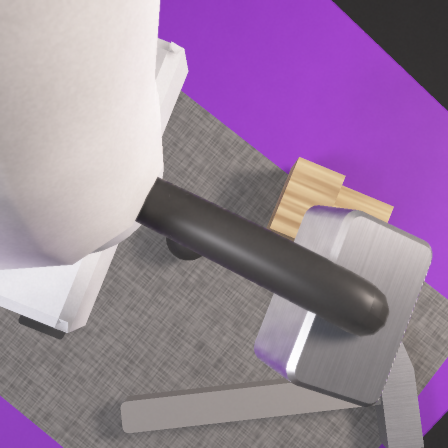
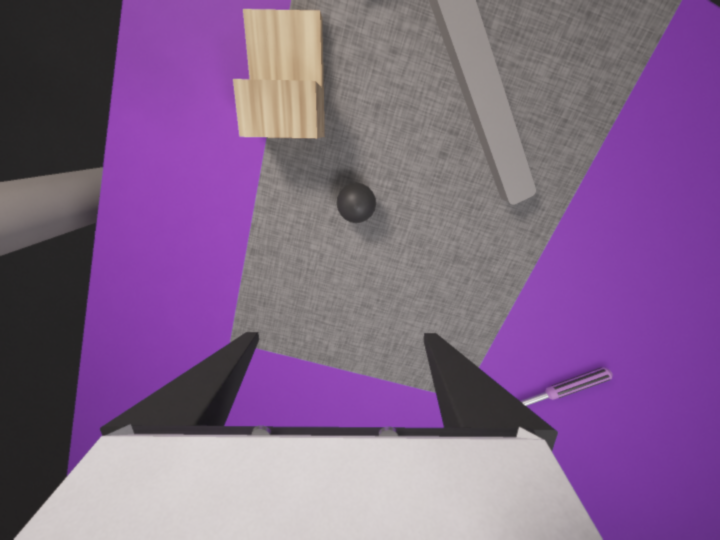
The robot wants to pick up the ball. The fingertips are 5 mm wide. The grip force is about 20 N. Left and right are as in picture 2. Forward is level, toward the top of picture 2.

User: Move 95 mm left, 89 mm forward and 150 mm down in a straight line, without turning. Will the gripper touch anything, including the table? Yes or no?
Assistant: Yes
